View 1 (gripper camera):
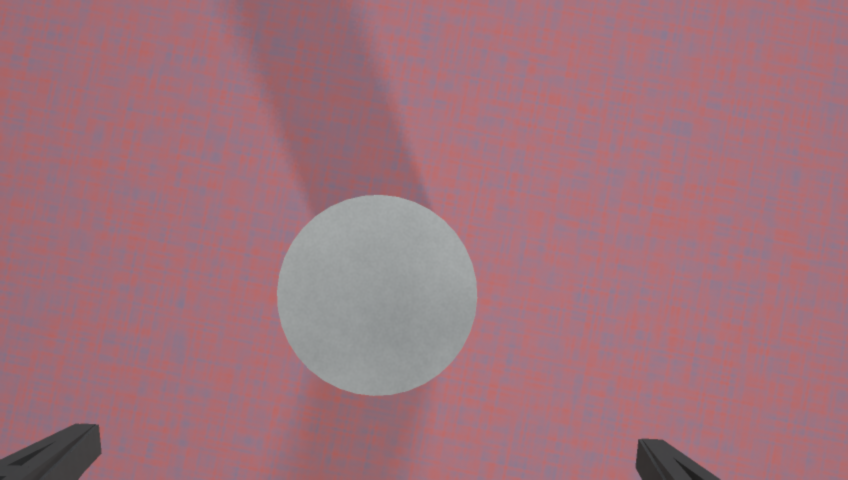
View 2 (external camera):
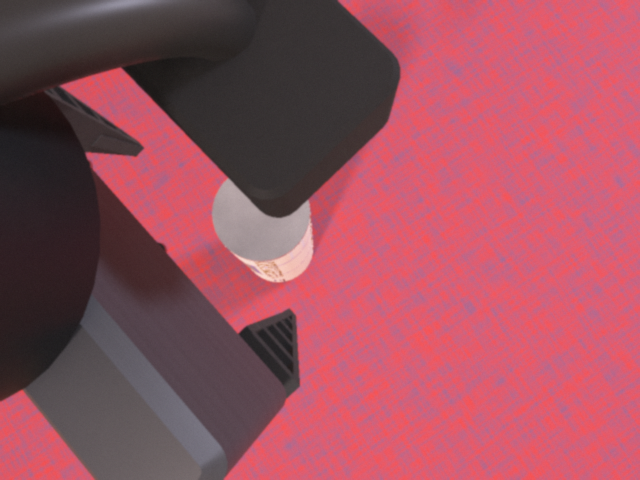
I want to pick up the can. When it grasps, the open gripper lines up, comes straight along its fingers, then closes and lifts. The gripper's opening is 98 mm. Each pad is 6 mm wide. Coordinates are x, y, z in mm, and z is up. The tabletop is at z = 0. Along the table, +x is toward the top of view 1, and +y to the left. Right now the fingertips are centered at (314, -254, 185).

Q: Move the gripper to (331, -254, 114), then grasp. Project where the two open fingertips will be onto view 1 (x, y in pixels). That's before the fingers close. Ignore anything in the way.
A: (225, 316) and (556, 324)

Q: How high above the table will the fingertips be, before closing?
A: 114 mm

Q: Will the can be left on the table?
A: No.
